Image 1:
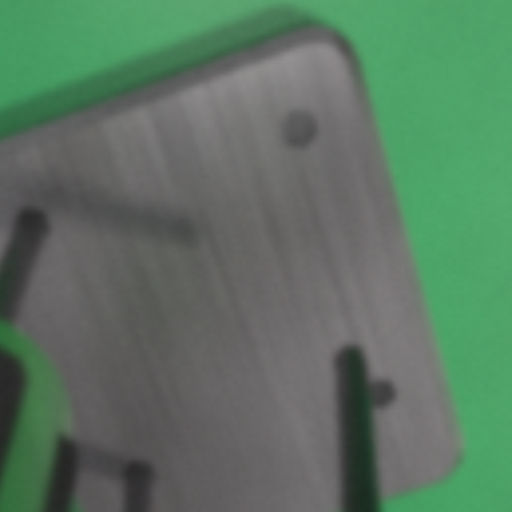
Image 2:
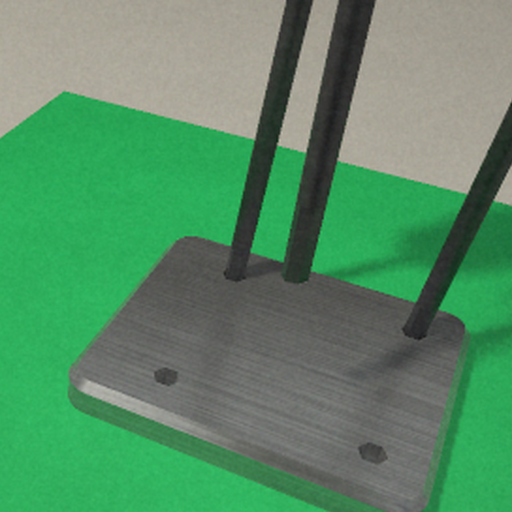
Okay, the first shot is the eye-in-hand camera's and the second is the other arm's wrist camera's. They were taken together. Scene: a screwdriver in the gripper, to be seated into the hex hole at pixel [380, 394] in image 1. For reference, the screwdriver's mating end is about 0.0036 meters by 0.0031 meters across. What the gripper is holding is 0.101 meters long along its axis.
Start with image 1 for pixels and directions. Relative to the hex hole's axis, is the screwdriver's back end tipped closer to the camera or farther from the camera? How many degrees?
5° farther
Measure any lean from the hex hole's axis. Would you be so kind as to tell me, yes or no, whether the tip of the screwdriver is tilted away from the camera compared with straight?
No
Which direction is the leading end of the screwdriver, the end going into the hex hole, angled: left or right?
right
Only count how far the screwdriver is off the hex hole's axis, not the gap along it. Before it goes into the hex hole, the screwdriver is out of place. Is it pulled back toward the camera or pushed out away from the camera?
Pulled back
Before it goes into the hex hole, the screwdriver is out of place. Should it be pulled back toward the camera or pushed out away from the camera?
Pushed out
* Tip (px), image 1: x=350, y=358
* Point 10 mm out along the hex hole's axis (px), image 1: x=390, y=426
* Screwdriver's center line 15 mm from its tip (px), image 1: x=355, y=432
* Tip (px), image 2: x=294, y=278
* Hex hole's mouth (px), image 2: x=166, y=376
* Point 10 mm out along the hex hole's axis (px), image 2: x=175, y=325
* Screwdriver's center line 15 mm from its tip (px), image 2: x=320, y=160
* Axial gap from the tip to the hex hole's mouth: 0.0220 m
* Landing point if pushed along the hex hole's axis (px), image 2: x=256, y=401
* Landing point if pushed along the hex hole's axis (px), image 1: x=332, y=291
